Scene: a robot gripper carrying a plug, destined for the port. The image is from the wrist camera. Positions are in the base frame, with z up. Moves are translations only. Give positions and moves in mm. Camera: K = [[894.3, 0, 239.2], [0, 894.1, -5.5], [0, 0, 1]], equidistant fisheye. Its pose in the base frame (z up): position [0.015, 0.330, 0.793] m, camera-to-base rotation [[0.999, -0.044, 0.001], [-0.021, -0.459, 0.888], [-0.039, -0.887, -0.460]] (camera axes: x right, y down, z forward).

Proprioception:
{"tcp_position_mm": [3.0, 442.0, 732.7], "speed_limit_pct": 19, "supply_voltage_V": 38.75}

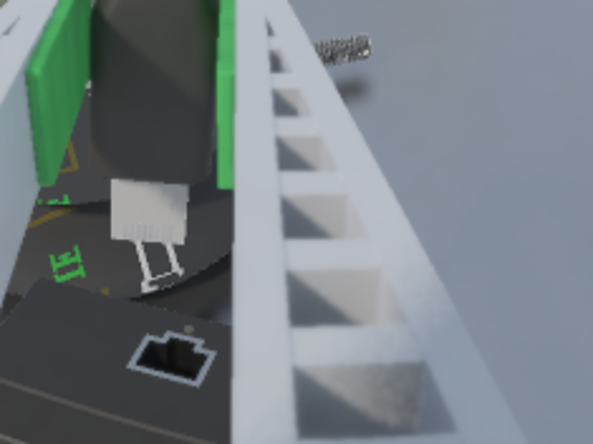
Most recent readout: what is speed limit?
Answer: 19%

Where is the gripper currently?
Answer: [3.0, 442.0, 732.7]

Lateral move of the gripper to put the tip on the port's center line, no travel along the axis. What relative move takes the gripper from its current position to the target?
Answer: [1.5, 3.1, -0.2]
